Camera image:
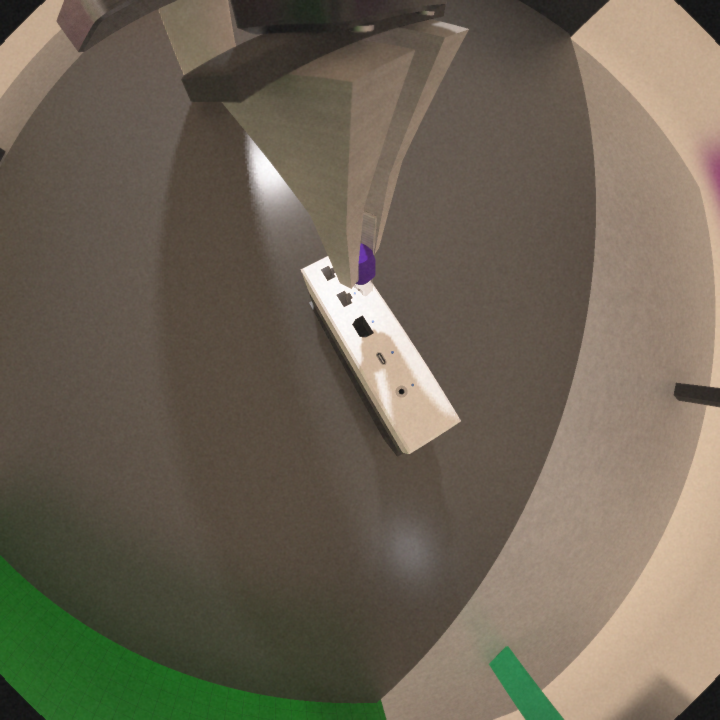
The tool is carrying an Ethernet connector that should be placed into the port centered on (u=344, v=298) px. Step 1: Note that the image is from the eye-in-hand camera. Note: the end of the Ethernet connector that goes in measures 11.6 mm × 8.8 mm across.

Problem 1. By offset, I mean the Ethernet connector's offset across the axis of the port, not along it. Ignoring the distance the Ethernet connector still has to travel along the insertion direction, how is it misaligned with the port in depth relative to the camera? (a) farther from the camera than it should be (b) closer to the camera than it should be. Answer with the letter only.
b
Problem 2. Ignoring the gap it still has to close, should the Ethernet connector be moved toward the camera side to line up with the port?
No
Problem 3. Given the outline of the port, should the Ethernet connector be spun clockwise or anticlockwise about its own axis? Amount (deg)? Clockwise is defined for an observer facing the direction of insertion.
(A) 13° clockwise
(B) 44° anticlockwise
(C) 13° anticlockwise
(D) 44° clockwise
A
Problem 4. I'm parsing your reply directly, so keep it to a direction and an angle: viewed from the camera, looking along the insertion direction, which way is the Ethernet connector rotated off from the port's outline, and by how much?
counterclockwise 13°
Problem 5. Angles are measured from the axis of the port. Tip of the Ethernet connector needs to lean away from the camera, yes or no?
Yes
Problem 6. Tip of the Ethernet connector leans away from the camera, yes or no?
No
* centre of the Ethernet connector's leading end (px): (362,288)
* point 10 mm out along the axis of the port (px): (343,292)
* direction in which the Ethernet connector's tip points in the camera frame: [0.06, 0.33, 0.94]
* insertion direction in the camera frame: [0.02, 0.27, 0.96]
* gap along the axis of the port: 33 mm
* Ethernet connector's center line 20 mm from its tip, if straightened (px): (362,270)
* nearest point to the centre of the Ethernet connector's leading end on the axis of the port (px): (340,274)
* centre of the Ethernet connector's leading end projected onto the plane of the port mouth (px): (363,311)
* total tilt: 4°
